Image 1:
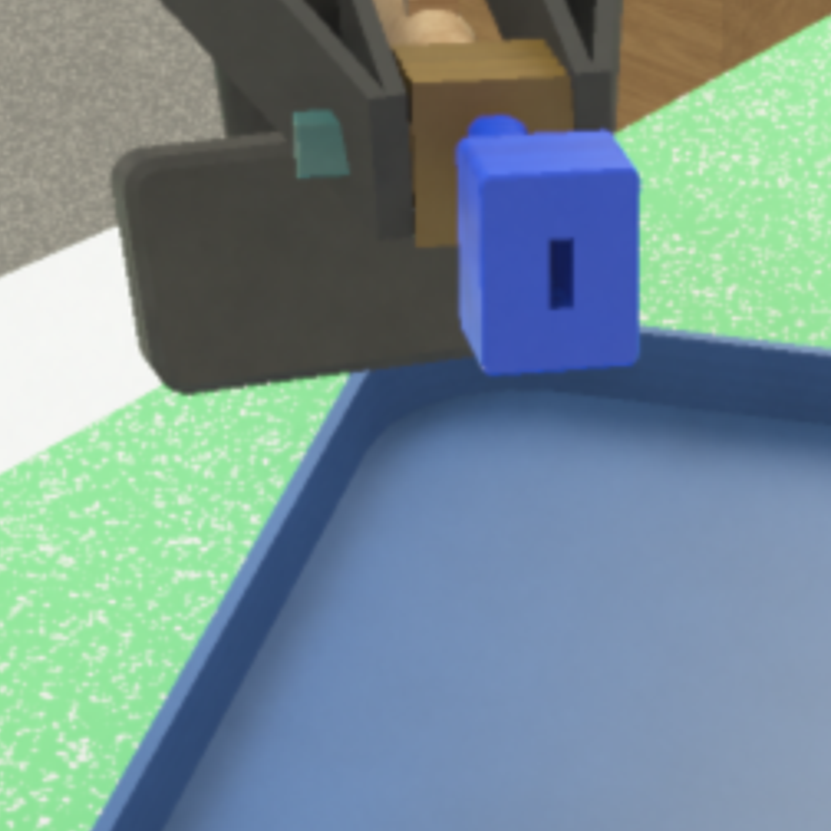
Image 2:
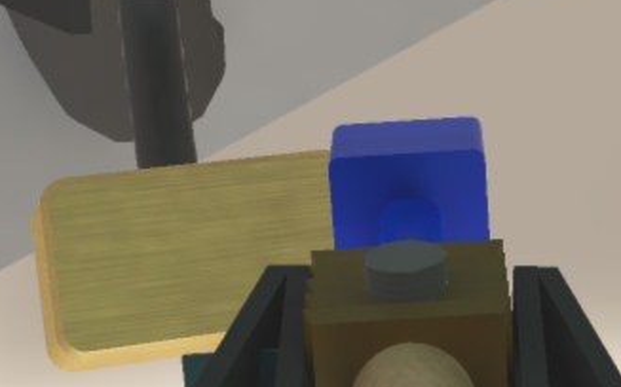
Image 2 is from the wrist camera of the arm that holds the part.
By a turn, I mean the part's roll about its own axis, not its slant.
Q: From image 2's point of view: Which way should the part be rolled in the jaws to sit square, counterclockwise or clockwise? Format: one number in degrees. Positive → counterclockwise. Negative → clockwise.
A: -4
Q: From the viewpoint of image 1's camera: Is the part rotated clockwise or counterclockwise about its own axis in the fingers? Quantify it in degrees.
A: 4° clockwise
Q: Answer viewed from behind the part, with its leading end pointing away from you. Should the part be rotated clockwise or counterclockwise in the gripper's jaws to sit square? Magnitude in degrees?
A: 4° clockwise
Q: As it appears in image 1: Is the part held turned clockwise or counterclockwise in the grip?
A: clockwise
